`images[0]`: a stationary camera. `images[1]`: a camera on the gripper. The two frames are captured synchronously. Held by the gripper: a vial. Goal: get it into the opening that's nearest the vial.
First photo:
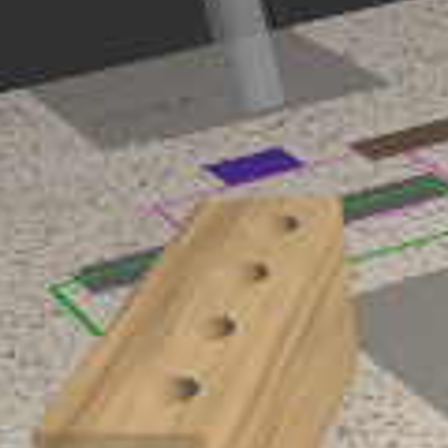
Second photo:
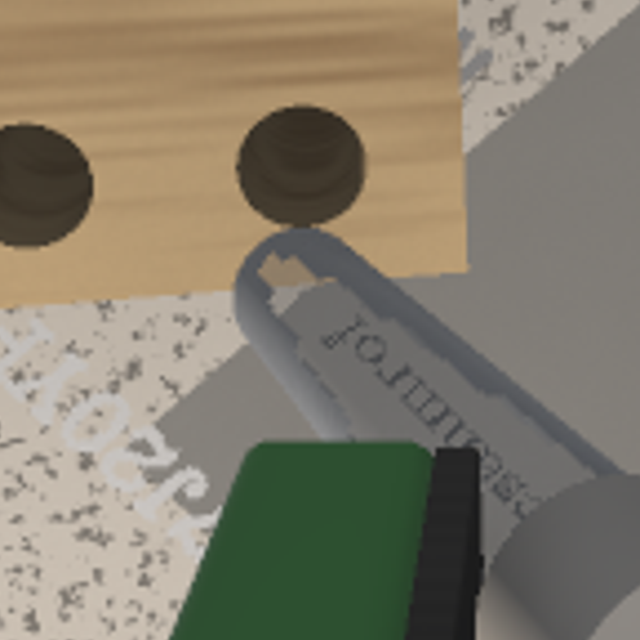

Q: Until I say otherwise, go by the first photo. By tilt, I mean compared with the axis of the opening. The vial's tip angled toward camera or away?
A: toward
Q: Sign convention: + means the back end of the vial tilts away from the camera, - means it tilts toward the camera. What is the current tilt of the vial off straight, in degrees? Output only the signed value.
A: +16
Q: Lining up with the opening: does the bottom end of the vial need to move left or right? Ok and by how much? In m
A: left, 0.0009 m
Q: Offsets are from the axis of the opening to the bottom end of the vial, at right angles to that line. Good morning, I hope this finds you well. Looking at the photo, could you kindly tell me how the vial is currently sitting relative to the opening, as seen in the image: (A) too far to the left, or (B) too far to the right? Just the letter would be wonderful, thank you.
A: B
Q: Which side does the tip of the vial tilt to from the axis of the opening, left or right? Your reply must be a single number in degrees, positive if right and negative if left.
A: 7
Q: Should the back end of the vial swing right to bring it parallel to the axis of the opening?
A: yes
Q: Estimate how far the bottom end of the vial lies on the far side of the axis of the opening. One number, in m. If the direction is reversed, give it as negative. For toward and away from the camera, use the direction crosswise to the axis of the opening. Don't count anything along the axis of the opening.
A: -0.0003
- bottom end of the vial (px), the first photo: (259, 109)
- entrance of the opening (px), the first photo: (269, 225)
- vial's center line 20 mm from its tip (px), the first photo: (233, 7)
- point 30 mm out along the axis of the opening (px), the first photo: (251, 81)
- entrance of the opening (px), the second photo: (302, 167)
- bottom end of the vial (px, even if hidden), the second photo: (296, 291)
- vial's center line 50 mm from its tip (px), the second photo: (474, 476)
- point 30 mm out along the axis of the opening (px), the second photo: (294, 311)
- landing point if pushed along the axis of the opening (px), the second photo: (302, 177)
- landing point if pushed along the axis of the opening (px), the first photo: (274, 225)
